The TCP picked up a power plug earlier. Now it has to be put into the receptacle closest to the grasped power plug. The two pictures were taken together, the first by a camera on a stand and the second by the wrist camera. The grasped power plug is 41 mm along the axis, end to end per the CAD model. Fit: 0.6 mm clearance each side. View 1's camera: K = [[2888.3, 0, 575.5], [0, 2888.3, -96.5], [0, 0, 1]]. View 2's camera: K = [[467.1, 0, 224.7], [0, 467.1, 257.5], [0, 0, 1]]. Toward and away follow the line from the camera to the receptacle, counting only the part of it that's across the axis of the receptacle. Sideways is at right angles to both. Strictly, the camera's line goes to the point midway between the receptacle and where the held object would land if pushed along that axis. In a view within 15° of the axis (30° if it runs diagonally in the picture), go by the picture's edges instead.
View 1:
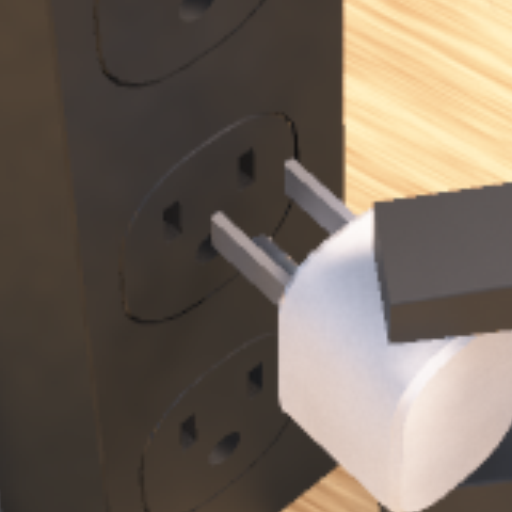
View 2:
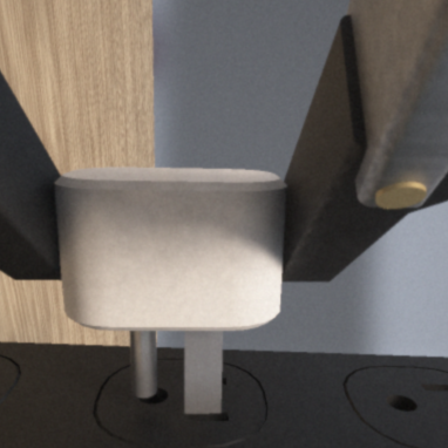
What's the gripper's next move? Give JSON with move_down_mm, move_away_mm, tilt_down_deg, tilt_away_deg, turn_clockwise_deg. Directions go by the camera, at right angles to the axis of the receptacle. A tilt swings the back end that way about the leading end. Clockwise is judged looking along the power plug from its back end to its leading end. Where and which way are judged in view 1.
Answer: {"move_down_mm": 3.2, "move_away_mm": -2.8, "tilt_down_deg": -1, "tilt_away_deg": -2, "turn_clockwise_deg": 1}
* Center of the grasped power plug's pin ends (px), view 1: [251, 222]
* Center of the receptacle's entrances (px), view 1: [211, 219]
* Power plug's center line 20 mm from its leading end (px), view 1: [352, 314]
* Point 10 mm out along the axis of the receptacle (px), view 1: [260, 264]
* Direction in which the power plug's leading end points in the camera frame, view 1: [-0.71, -0.56, 0.43]
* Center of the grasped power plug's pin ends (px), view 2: [175, 392]
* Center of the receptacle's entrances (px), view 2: [182, 396]
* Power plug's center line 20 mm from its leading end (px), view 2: [174, 293]
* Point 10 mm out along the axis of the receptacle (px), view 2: [184, 350]
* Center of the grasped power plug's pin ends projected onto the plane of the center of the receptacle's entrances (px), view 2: [175, 408]
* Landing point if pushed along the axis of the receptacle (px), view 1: [234, 207]
